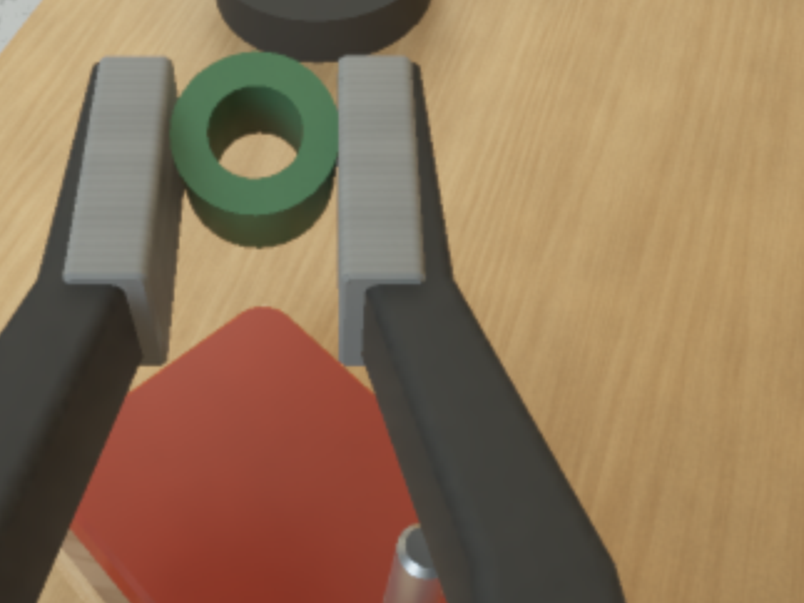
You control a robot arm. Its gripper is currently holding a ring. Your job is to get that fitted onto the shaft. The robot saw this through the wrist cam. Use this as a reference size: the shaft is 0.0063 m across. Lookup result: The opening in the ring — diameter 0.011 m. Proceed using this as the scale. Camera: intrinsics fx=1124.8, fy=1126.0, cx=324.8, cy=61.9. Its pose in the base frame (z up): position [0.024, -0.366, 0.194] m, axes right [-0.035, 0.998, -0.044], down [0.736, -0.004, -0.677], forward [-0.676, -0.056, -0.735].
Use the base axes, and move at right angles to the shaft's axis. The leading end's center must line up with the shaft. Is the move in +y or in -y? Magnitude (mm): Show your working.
Move right ≈ 25.9 mm, along [0.10, 0.99, -0.11]
Move away from the camera ≈ -38.3 mm, along [-0.99, 0.09, -0.13]
y: 25.9 × 0.99 + -38.3 × 0.09 = 22.2 mm
Answer: +y, 22.2 mm
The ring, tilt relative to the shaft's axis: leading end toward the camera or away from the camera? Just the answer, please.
Away
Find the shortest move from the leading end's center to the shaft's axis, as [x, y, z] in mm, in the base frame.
[40.5, 22.3, 2.4]
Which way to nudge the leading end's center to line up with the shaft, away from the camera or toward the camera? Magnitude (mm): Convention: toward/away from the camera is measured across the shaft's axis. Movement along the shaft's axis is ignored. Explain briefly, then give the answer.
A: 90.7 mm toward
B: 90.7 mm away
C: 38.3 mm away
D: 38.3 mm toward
Leading end at (259, 174), shaft at (426, 547)
Gap along the axis ≈ 14.3 mm
Pushed straight on, it lands at (255, 247)
Its miss has a component of 266.7 px away from the camera
Scale that way ≈ 6.96 px/mm
Offset = 266.7 / 6.96 = 38.3 mm
Answer: D
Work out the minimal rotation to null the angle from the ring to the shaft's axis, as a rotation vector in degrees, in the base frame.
[-2, -29, 3]
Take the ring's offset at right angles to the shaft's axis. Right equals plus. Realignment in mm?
25.9 mm
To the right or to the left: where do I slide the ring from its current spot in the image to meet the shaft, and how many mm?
To the right, 25.9 mm
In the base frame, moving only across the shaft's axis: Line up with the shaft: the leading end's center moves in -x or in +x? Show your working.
Move right ≈ 25.9 mm, along [0.10, 0.99, -0.11]
Move away from the camera ≈ -38.3 mm, along [-0.99, 0.09, -0.13]
x: 25.9 × 0.1 + -38.3 × -0.99 = 40.5 mm
Answer: +x
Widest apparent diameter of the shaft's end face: 45 px
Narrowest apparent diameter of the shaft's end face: 40 px
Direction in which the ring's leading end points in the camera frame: [-0.03, 0.36, 0.93]
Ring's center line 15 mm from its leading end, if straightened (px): (265, 87)
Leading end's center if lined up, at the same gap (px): (445, 479)
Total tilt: 29°
